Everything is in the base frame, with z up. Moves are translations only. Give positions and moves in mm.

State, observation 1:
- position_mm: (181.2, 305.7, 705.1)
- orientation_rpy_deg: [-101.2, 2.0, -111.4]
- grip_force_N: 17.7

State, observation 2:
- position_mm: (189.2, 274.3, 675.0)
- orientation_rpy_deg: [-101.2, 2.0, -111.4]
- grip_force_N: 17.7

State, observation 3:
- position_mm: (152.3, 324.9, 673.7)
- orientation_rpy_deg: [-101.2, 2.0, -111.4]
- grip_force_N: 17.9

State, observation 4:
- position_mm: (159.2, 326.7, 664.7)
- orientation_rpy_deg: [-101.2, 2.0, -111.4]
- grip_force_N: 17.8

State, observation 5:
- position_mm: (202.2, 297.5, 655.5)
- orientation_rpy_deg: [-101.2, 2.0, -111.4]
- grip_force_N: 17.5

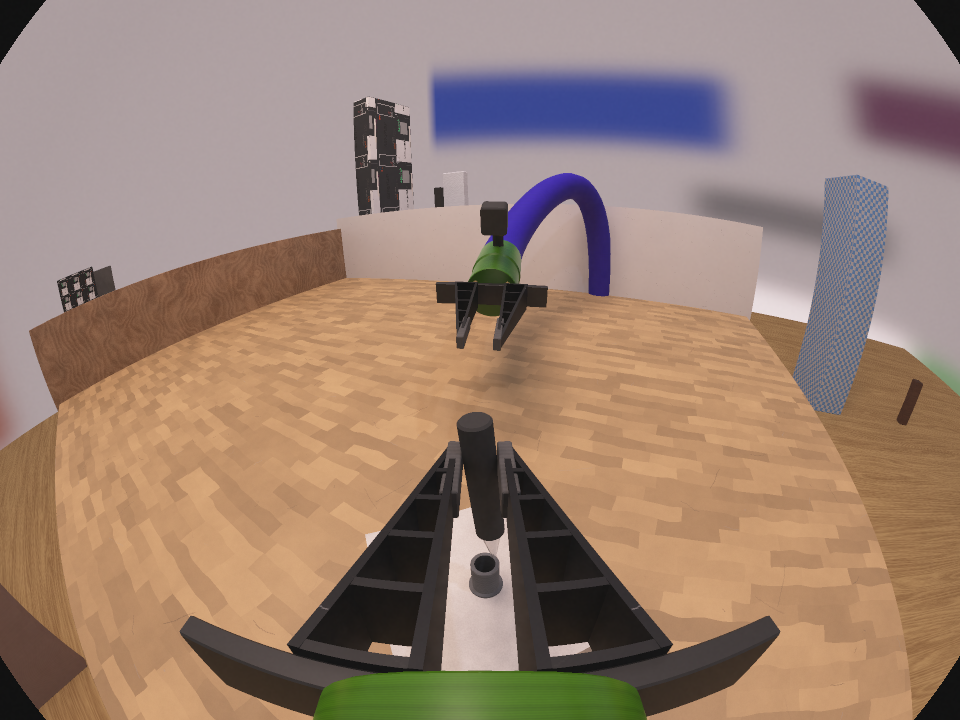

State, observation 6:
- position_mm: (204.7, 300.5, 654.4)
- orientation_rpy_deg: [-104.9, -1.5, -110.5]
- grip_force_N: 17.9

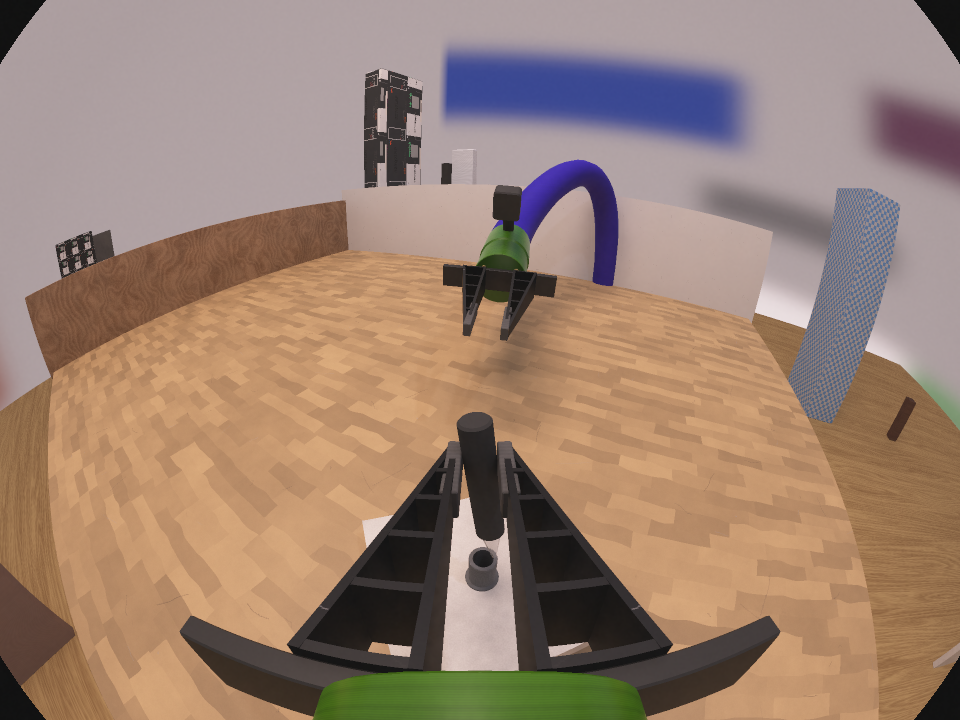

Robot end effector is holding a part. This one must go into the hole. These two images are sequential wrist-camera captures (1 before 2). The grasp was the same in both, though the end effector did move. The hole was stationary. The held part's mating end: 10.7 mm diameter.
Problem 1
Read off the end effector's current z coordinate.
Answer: 654.4 mm
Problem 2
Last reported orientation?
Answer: [-104.9, -1.5, -110.5]
